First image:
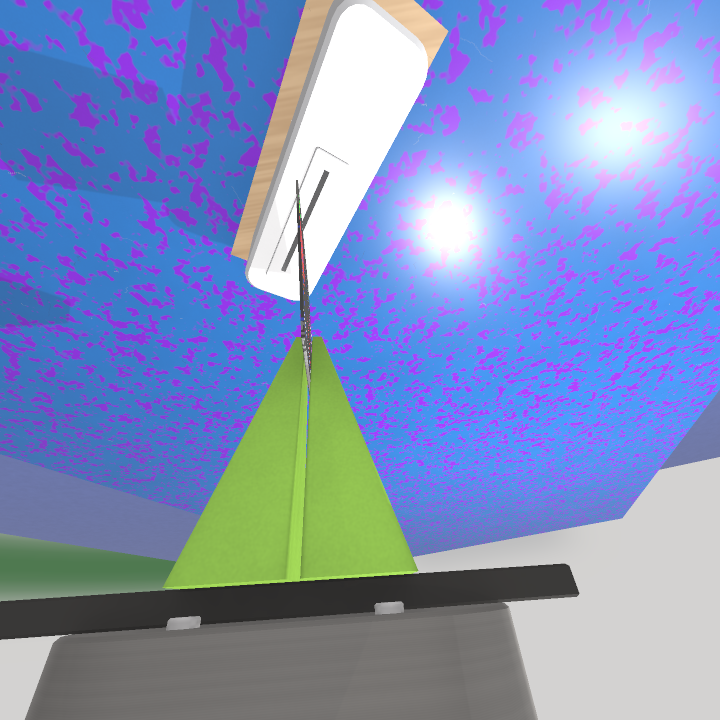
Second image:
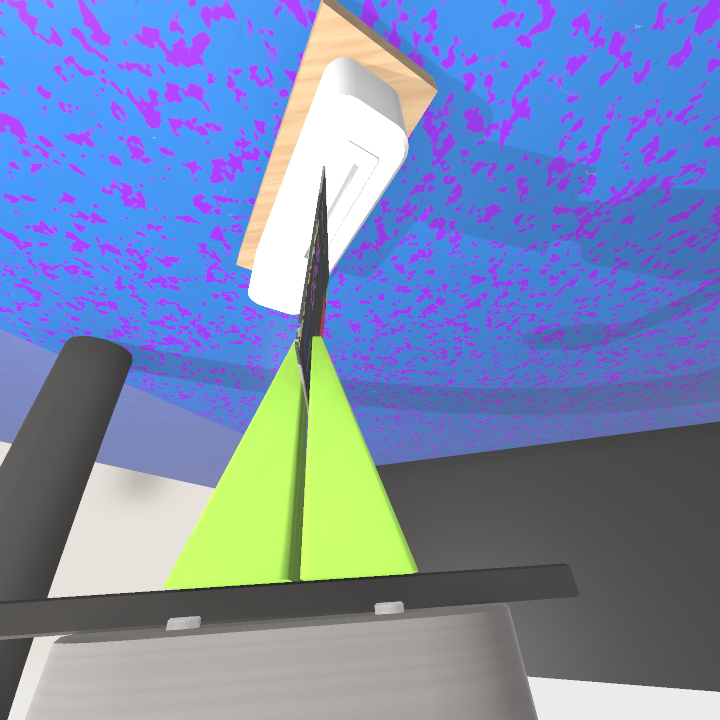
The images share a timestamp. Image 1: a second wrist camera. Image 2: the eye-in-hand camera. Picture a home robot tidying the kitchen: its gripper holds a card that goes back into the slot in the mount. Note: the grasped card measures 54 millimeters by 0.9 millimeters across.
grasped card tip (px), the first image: [302, 240]
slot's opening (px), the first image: [302, 226]
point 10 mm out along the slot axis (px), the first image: [302, 237]
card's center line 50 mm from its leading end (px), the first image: [306, 315]
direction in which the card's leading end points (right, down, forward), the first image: [-0.13, -0.78, 0.61]
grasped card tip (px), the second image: [326, 227]
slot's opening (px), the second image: [327, 217]
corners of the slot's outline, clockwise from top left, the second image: [353, 163], [359, 166], [307, 259], [303, 257]
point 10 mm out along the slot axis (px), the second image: [327, 231]
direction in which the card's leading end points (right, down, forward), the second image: [0.02, -0.83, 0.56]
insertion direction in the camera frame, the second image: [-0.02, -0.85, 0.52]
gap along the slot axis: 10 mm
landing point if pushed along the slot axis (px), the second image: [327, 214]
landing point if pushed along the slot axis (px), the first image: [303, 230]
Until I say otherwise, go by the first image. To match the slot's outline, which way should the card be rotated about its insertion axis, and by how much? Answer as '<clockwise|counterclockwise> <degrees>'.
clockwise 27
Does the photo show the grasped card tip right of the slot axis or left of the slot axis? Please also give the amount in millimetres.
0 mm
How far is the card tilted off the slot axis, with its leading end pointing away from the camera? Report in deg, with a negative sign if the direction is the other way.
-2
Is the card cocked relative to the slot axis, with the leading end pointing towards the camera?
yes
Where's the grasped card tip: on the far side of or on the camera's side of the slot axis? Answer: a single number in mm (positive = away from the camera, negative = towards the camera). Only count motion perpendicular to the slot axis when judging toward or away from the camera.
2
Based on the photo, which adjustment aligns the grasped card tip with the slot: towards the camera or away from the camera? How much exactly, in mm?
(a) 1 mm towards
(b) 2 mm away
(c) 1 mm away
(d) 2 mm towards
d
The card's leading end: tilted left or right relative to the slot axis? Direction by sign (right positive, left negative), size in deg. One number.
-3
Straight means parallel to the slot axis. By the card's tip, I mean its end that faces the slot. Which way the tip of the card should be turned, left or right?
It should be turned to the right.
